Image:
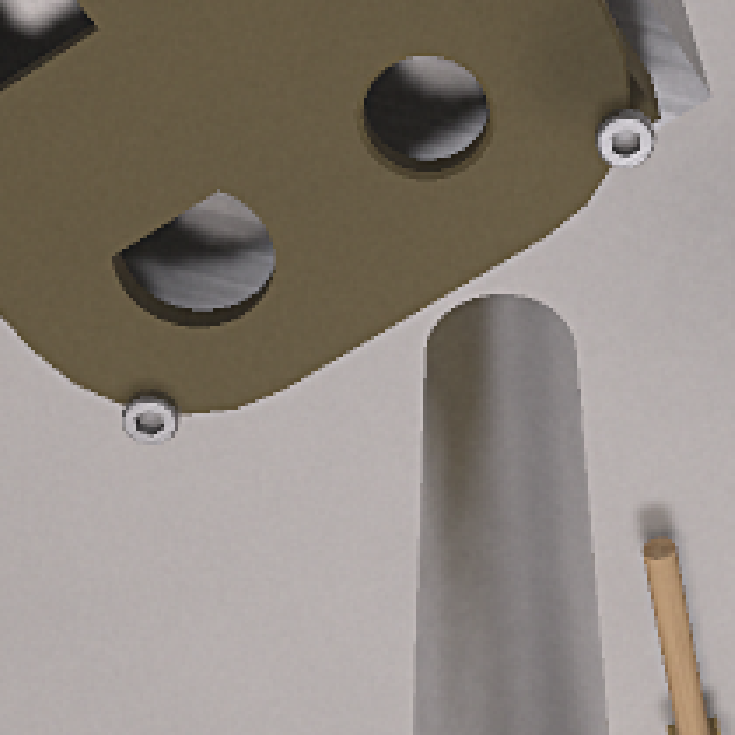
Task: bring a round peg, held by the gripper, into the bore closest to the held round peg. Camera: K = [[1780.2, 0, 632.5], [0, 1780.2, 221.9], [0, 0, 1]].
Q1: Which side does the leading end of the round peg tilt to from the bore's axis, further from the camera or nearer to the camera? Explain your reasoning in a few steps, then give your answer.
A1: Leading end at (501, 355)
30 mm back along its center line: (508, 637)
If it were straight, that would be at (507, 599)
The difference has a component of 40.3 px further from the camera
At about 12.36 px/mm, that's 40.3 / 12.36 = 3.3 mm
Its tail end leans asin(3.3 / 30) = 6° that way, so its leading end points nearer to the camera
=> nearer

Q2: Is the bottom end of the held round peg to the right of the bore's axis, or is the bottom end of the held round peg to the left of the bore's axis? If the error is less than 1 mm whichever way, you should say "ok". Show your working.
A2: Leading end at (501, 355), bore at (426, 117)
Gap along the axis ≈ 41.1 mm
Pushed straight in, it lands at (495, 141)
Its miss has a component of 70.0 px to the right
Scale that way ≈ 10.18 px/mm
Offset = 70.0 / 10.18 = 6.9 mm
=> right

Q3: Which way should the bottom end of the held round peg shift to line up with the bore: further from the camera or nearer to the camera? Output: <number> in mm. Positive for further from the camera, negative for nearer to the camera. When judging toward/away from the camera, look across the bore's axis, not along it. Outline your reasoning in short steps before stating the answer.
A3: Leading end at (501, 355), bore at (426, 117)
Gap along the axis ≈ 41.1 mm
Pushed straight in, it lands at (495, 141)
Its miss has a component of 22.5 px further from the camera
Scale that way ≈ 9.28 px/mm
Offset = 22.5 / 9.28 = 2.4 mm
=> -2.4
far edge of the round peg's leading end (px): (499, 414)
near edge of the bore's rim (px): (426, 58)
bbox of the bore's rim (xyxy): [362, 58, 489, 174]
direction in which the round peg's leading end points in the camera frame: [-0.08, -0.55, 0.83]
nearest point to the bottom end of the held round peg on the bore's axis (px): (413, 327)
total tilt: 6°
